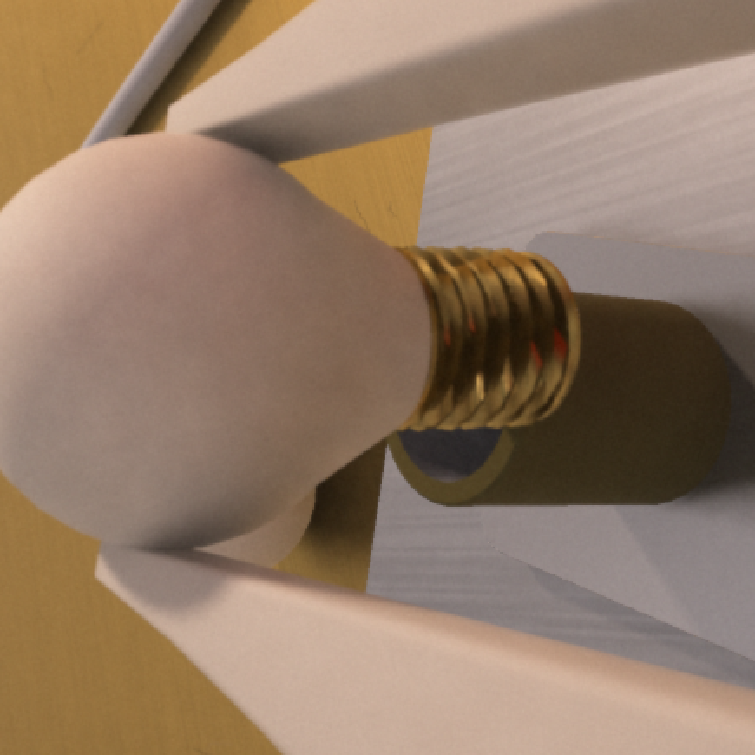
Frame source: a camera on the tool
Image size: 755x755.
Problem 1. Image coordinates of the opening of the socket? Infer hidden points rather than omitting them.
[447, 392]
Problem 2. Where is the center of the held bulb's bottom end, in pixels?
[524, 337]
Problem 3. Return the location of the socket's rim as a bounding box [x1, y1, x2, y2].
[392, 304, 508, 481]
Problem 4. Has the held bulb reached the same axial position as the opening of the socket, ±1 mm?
yes
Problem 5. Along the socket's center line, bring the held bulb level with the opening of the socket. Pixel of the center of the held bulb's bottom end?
[531, 337]
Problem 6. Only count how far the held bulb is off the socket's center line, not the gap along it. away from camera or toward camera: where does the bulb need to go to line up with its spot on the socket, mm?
away from camera, 11.8 mm
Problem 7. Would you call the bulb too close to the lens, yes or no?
Yes
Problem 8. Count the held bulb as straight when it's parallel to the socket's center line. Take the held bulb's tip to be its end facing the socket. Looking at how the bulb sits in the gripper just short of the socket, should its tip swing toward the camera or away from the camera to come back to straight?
Its tip should swing 3.6° away from the camera.
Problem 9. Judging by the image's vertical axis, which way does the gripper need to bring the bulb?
Down
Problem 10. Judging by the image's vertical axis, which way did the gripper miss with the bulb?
Up
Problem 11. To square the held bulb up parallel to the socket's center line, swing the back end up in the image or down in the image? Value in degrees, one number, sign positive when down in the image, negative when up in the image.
-3.9
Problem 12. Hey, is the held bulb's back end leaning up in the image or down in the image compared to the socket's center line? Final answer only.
down
